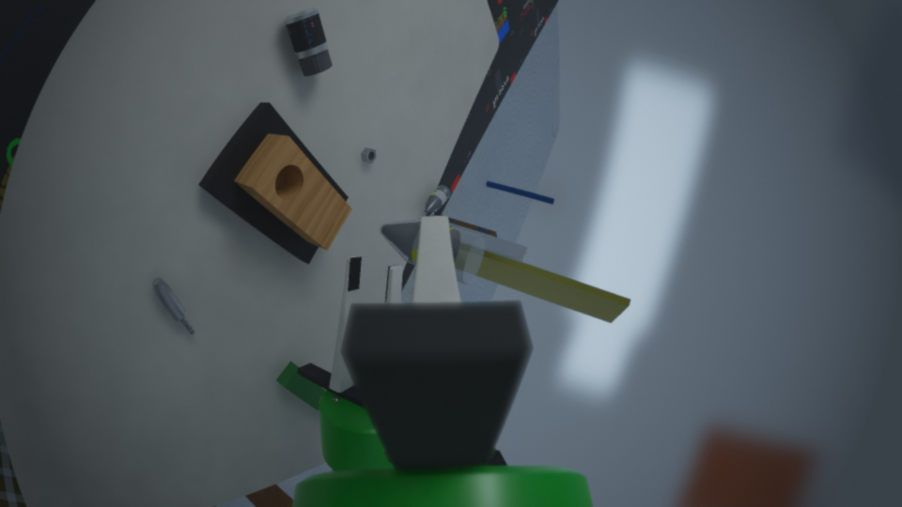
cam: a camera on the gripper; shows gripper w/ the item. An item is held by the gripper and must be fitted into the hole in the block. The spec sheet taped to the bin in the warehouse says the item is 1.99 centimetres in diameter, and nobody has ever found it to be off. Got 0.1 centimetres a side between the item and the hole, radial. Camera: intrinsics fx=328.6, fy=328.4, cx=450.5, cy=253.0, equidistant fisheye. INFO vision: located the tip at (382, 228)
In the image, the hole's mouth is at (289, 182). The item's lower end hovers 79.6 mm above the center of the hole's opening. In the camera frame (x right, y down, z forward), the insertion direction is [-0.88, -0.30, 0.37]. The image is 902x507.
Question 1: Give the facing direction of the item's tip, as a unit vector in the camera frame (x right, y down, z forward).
[-0.88, -0.31, 0.37]
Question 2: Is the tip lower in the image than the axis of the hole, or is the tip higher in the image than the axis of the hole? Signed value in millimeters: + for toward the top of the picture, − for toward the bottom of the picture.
-8.0
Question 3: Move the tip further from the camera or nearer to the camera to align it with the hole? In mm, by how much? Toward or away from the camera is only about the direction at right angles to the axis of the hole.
3.6 mm further
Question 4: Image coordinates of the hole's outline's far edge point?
(302, 186)
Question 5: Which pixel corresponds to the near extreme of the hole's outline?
(276, 178)
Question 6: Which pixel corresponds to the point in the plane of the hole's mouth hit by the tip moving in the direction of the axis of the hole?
(281, 193)
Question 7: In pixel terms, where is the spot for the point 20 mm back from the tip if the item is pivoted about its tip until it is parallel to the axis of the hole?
(419, 241)
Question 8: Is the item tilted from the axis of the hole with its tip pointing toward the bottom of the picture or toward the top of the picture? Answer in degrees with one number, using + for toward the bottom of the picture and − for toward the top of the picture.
0
